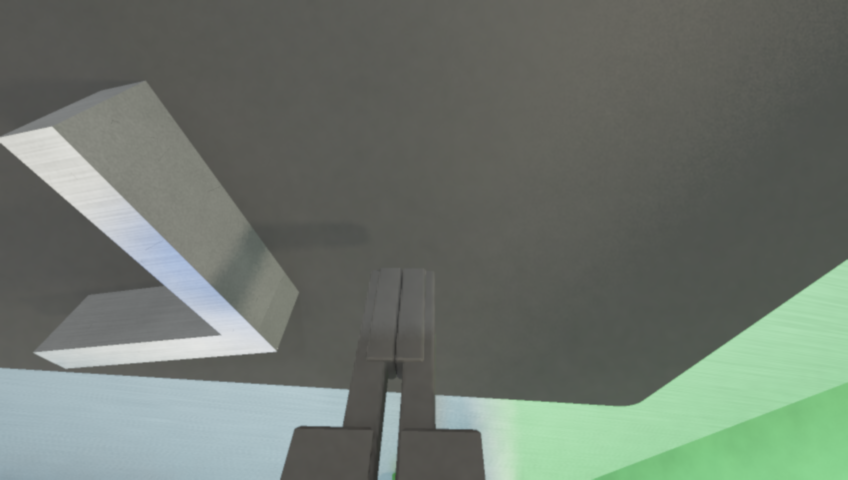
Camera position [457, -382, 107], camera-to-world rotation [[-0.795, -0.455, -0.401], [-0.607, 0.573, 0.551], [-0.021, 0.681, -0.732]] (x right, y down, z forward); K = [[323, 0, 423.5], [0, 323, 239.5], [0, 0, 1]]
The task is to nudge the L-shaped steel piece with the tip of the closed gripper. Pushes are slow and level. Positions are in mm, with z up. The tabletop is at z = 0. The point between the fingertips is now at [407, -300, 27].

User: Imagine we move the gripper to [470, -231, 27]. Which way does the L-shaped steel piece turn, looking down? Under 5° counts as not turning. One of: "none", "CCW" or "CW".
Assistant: none

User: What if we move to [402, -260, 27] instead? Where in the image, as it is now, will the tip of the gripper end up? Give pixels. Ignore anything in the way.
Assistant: [362, 328]

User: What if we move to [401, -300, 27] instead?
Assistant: [414, 285]
